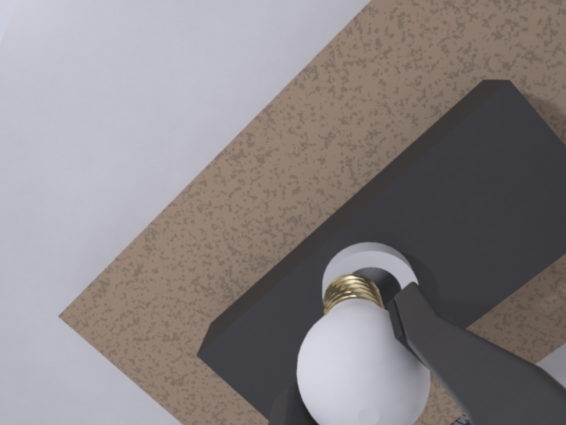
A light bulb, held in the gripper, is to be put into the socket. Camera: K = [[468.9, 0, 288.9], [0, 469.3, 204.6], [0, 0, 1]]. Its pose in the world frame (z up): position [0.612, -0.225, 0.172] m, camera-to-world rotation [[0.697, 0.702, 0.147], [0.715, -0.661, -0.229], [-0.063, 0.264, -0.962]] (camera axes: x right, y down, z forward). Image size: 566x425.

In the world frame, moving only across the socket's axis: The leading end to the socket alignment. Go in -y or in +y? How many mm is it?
+y, 5 mm
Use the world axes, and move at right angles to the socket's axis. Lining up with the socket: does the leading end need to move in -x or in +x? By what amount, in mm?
+x, 3 mm
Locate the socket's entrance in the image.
(370, 296)
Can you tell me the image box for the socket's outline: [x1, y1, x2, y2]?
[339, 267, 402, 323]
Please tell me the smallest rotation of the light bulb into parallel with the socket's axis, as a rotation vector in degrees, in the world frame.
[0, 0, 0]
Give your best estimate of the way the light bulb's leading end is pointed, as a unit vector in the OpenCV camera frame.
[0.06, -0.26, 0.96]
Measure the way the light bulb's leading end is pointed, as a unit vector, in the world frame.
[0.00, 0.00, -1.00]
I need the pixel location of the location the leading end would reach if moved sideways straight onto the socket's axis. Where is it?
(370, 296)
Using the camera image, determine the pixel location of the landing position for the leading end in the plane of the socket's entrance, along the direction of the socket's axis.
(351, 298)
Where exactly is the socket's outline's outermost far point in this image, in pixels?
(375, 323)
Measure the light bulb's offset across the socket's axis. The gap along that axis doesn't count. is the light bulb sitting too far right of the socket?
no
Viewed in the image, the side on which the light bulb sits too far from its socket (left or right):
Left
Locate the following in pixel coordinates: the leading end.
(351, 298)
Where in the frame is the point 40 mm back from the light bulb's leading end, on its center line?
(364, 384)
